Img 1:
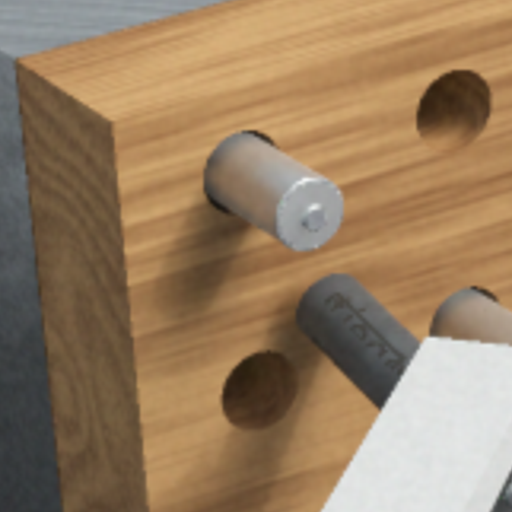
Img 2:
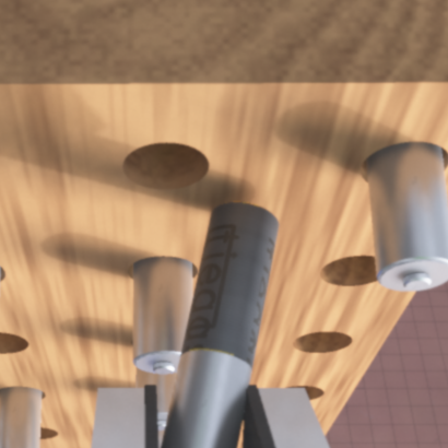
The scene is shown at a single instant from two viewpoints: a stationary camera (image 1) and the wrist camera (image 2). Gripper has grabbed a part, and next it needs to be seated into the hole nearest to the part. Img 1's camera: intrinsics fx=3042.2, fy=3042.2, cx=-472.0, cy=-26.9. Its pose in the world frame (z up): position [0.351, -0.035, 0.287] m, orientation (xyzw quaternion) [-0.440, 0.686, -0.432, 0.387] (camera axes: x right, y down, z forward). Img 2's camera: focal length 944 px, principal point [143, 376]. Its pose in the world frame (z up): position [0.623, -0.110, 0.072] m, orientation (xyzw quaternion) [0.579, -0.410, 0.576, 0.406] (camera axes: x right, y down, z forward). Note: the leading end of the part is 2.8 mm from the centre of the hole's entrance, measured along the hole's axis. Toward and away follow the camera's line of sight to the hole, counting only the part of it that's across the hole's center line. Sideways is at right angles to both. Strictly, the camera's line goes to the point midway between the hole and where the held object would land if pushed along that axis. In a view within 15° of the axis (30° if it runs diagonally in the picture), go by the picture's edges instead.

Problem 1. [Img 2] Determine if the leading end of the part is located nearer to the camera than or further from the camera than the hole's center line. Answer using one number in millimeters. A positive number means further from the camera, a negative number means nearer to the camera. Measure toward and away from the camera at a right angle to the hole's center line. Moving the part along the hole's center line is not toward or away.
+10.8
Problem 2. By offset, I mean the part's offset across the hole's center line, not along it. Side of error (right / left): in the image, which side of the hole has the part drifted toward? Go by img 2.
Right
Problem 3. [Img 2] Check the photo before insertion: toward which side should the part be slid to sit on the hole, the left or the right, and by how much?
The left, 11.4 mm
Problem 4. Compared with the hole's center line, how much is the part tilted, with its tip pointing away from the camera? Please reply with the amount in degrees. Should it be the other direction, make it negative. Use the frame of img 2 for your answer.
+1
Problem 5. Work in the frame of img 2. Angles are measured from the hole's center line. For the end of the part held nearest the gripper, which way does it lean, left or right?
left
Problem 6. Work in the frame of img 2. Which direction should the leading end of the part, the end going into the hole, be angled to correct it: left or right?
left
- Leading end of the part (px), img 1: [326, 302]
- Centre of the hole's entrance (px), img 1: [259, 391]
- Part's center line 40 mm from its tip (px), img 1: [495, 471]
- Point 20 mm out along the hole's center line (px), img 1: [338, 449]
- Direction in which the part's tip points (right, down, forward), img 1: [-0.33, -0.46, 0.82]
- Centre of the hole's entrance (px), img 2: [165, 167]
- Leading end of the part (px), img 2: [245, 218]
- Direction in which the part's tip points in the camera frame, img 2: [0.21, -0.92, 0.33]
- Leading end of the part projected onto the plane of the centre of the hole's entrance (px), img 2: [244, 202]
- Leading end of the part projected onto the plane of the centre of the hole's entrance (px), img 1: [315, 295]
